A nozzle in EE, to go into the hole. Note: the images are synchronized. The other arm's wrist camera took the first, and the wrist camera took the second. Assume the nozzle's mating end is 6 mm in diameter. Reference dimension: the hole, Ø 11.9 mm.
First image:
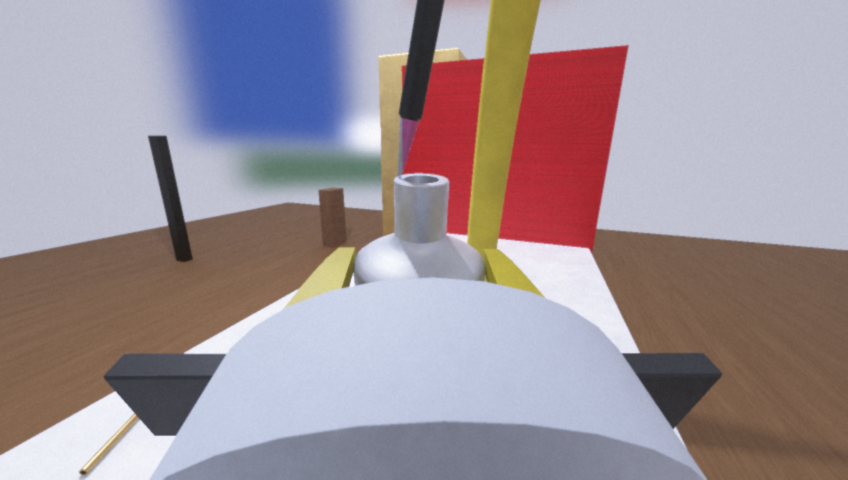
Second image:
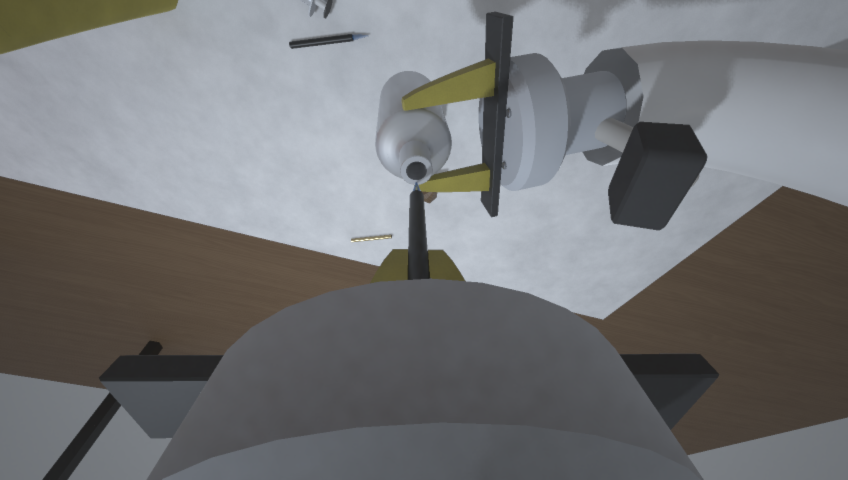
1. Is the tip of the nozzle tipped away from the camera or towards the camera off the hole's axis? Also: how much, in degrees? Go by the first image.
towards, 1°
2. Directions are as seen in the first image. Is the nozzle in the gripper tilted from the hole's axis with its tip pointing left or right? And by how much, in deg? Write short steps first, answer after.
Tip at (399, 177)
30 mm back along its center line: (416, 80)
If it were straight, that would be at (398, 77)
The difference has a component of 18.0 px right
At about 3.33 px/mm, that's 18.0 / 3.33 = 5.4 mm
Its back end leans asin(5.4 / 30) = 10° that way, so its tip points left
Answer: left, 10°
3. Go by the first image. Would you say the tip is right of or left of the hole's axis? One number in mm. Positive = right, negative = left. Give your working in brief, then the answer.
Tip at (399, 177), hole at (421, 179)
Gap along the axis ≈ 0.3 mm
Pushed straight in, it lands at (399, 178)
Its miss has a component of 22.3 px left
Scale that way ≈ 2.95 px/mm
Offset = 22.3 / 2.95 = 7.6 mm
Answer: -7.6
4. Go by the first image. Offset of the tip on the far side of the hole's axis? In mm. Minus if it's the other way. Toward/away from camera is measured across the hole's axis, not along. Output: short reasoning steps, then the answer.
The first image: tip at (399, 177), hole at (421, 179)
The second image: tip at (416, 182), hole at (416, 171)
Let g be the gap along the axis, d the offset away from the first image's camera, and s the offset to the right in the first image
s ≈ -7.6 mm
In the first image it looks 0.4 mm out along the axis: 0.98 g + 0.22 d + 0.01 s = 0.4
In the second image it looks -0.8 mm across the axis (right is positive): -1.0 d - 0.03 s = -0.8
Solving: g = 0.3 mm, d = 1.0 mm
Answer: 1.0
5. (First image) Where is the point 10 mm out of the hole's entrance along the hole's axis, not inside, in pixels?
(422, 148)
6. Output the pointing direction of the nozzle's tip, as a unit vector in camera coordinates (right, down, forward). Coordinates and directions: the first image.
[-0.21, 0.91, 0.37]
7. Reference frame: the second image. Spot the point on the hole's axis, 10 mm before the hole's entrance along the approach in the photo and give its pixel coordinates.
(417, 180)
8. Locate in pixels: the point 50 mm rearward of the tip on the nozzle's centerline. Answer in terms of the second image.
(417, 224)
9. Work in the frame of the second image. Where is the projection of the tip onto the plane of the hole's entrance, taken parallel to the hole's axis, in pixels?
(416, 182)
